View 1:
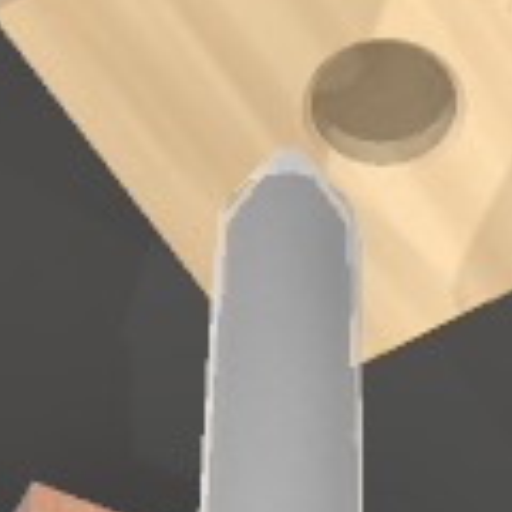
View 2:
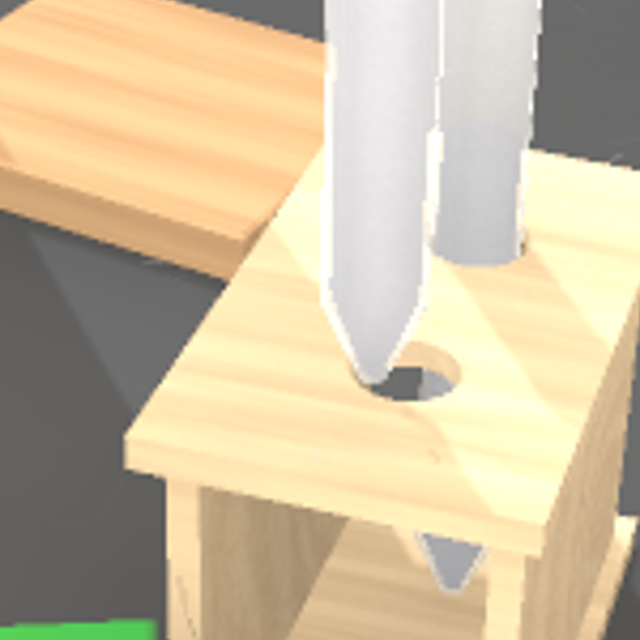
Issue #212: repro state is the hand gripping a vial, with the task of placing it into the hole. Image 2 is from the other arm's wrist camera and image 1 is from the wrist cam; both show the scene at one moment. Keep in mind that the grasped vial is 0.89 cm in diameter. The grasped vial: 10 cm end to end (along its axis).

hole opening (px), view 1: (384, 109)
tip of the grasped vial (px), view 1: (288, 160)
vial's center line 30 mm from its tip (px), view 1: (282, 461)
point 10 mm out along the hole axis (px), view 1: (388, 195)
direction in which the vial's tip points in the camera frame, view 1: [0.00, -0.53, 0.85]
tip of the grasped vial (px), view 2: (372, 376)
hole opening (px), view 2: (408, 365)
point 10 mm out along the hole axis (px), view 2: (412, 270)
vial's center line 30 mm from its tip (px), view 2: (383, 67)
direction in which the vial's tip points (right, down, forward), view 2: [-0.10, 0.81, 0.58]
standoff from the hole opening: 2.8 mm
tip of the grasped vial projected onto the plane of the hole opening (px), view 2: (371, 402)
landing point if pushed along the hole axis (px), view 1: (288, 137)
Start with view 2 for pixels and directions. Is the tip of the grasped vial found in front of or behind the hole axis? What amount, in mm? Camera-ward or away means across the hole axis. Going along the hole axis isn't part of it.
in front, 5.7 mm
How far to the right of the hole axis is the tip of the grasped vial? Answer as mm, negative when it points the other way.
-3.1
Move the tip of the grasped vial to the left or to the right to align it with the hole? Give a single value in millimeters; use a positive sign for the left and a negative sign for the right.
-3.1
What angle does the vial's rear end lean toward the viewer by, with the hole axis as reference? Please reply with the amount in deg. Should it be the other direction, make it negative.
1
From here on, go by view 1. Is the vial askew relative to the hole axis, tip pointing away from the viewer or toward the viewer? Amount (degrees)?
toward, 1°
